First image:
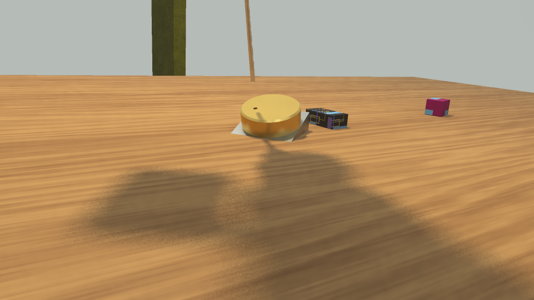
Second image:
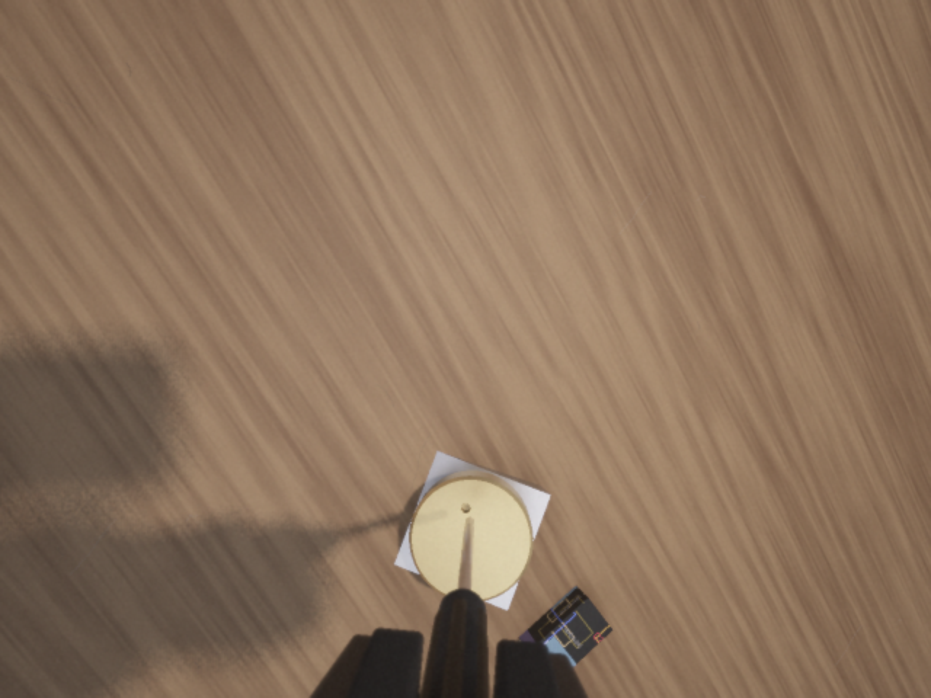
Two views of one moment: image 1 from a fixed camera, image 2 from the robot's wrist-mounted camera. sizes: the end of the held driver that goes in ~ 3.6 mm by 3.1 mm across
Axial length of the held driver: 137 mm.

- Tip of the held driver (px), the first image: (252,81)
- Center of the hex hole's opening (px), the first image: (255,108)
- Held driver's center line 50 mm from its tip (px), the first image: (248,17)
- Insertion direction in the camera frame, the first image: [0.06, 0.84, 0.54]
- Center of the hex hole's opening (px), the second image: (465,508)
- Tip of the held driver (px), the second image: (469,521)
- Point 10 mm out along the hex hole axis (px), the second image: (464,514)
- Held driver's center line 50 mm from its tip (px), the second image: (466,566)
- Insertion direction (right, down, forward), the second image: [0.05, 0.05, 1.00]
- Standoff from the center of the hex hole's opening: 22.4 mm
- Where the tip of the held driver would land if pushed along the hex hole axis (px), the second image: (472,507)
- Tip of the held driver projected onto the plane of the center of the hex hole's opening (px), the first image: (255,106)
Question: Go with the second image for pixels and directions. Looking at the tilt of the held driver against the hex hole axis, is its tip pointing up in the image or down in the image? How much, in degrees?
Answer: 0°
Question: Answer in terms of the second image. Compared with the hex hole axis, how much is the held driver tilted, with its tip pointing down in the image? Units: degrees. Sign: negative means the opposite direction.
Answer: 0
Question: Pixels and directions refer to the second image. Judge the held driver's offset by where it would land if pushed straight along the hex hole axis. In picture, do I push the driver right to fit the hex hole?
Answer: No
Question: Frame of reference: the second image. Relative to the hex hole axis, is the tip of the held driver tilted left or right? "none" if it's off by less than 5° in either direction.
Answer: none
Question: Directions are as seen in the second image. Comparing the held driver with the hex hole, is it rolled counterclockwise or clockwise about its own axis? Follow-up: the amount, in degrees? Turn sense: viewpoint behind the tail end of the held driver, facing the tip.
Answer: Hard to tell from this view: probably between 4° counterclockwise and 43° counterclockwise. I'd look again from closer, or from another side.
